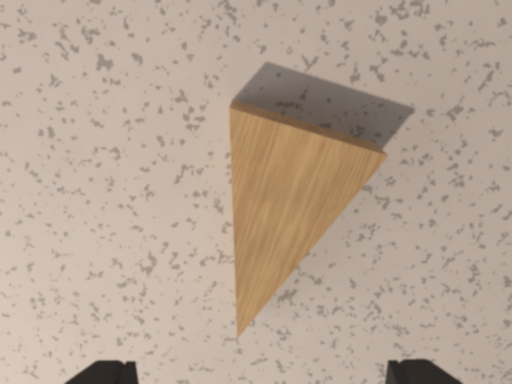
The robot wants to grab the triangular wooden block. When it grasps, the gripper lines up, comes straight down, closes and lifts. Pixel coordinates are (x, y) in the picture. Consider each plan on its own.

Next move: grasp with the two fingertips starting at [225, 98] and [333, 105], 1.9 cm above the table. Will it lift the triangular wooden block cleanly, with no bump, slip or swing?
No

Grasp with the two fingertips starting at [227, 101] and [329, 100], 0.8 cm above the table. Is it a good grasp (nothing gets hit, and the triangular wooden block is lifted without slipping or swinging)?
No

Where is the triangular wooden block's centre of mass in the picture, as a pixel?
[281, 201]

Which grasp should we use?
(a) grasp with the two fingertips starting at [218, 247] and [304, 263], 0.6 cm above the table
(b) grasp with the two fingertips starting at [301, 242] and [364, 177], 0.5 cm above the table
(a)

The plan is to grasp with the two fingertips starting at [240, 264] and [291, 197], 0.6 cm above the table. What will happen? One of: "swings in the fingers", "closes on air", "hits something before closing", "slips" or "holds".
hits something before closing

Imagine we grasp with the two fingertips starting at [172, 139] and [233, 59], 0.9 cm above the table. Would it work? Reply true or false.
false

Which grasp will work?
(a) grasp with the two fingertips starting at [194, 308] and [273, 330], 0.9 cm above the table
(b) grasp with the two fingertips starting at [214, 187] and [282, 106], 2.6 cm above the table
(a)

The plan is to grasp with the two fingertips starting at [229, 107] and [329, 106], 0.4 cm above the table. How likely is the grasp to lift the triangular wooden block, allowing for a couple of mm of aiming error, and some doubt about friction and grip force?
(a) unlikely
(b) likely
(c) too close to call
c
